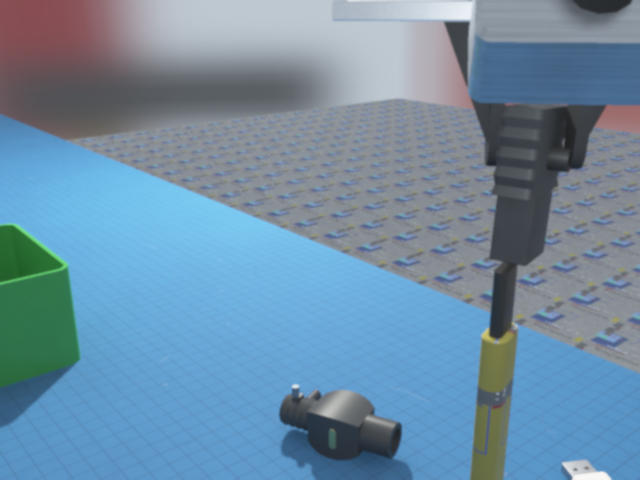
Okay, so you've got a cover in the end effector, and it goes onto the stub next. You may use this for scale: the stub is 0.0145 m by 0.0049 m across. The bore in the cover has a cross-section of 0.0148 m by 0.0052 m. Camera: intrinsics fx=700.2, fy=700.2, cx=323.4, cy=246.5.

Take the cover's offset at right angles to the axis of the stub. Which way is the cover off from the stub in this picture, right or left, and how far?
Right, 3.2 mm

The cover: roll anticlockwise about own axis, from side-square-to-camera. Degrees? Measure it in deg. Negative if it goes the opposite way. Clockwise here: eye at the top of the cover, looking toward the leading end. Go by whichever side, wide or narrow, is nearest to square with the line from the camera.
-15

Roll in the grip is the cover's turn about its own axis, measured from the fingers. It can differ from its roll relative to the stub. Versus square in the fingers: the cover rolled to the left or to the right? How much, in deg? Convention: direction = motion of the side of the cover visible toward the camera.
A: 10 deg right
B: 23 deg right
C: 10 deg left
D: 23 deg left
D

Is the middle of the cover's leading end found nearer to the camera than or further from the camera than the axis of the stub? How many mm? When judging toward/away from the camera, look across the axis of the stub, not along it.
further, 3.3 mm

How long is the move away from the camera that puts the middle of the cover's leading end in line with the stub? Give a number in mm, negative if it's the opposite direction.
-3.3

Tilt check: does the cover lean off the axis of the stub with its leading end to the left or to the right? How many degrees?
left, 2 deg

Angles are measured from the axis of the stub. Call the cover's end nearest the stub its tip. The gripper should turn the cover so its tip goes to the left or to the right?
So the tip goes to the right.

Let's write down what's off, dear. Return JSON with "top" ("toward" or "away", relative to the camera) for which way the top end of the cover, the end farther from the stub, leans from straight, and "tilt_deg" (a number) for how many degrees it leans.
{"top": "away", "tilt_deg": 5}

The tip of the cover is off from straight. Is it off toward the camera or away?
toward

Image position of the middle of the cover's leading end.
(516, 255)

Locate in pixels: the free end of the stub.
(506, 266)

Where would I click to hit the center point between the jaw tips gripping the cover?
(531, 165)

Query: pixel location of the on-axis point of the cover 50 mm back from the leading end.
(537, 108)

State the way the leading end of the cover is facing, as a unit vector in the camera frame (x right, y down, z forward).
[-0.06, 0.96, 0.27]

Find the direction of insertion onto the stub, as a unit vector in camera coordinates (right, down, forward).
[0.00, 0.94, 0.34]

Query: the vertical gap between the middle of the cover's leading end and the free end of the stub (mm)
3.2 mm

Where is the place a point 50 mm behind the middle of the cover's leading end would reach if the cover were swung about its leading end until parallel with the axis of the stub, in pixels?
(531, 109)

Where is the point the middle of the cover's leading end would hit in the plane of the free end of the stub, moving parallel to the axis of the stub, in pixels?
(516, 264)

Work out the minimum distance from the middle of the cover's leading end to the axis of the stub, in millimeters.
4.6 mm
